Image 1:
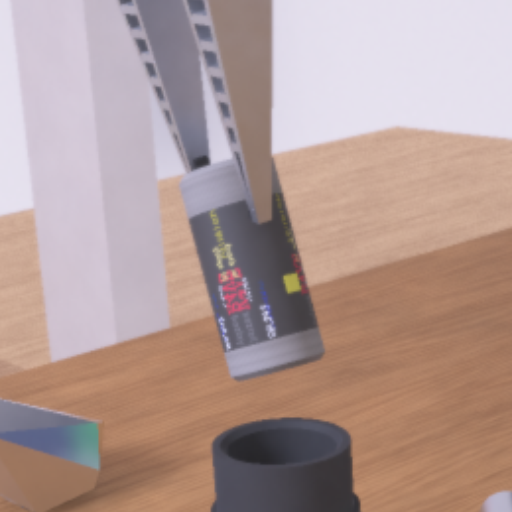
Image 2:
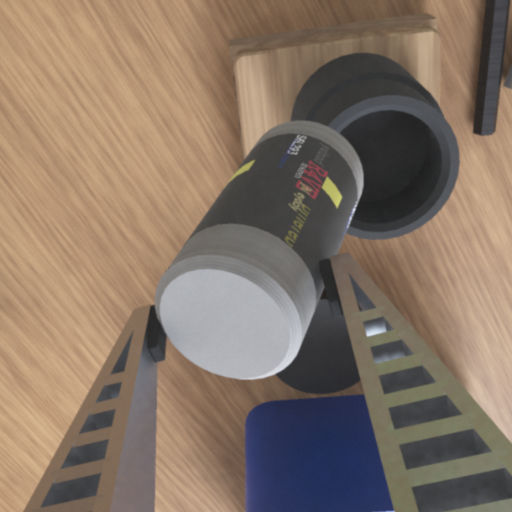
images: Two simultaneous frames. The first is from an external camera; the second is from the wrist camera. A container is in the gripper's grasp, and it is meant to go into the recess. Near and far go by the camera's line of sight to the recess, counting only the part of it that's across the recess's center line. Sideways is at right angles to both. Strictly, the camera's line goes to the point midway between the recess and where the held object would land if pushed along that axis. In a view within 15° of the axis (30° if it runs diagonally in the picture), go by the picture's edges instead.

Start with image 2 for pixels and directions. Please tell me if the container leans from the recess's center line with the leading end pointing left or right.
Right
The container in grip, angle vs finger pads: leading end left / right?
Right
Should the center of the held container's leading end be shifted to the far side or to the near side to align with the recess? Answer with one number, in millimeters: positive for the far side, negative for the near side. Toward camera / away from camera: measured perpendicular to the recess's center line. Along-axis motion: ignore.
14.4
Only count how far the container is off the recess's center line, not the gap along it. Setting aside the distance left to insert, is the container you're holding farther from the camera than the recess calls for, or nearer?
Nearer
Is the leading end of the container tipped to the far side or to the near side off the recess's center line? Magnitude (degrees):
Near side, 0.4°
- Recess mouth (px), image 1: (281, 441)
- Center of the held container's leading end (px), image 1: (279, 370)
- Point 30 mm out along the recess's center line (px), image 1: (275, 351)
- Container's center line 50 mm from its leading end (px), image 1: (239, 222)
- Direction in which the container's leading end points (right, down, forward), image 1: [0.26, 0.96, 0.03]
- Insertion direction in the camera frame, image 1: [0.08, 0.94, 0.34]
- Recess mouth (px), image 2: (383, 171)
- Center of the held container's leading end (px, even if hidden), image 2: (306, 173)
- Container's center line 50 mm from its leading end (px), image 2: (251, 274)
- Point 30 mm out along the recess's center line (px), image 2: (404, 208)
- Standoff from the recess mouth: 15.6 mm
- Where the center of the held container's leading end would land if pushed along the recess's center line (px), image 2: (302, 156)
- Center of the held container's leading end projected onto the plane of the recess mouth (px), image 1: (282, 415)
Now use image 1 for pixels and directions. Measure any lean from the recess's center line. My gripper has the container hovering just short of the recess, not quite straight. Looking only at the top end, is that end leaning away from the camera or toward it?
Away from the camera.
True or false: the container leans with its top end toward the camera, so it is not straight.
False
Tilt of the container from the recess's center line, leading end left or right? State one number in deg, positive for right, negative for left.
11.5
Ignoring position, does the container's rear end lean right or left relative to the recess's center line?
Left
